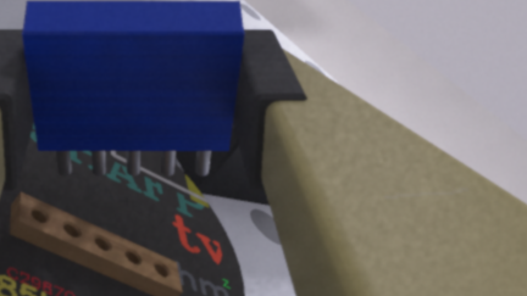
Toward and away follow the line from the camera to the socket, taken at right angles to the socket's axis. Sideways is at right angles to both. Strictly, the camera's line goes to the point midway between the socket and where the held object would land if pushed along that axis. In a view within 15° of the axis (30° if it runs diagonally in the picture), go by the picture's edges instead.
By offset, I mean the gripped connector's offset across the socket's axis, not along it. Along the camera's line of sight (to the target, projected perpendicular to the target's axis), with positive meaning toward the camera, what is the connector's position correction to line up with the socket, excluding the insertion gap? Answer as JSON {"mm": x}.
{"mm": 10.4}
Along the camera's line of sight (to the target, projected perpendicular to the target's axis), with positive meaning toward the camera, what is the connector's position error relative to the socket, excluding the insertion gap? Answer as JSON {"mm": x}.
{"mm": -10.4}
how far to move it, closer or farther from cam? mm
closer, 10.4 mm
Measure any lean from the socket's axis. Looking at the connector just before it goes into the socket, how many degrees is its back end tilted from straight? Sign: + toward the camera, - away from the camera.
+33°
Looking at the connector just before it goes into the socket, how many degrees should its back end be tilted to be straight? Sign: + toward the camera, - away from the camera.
-33°
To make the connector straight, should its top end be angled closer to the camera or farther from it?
It should be angled farther from the camera.
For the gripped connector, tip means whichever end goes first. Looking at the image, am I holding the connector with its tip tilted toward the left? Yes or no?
No
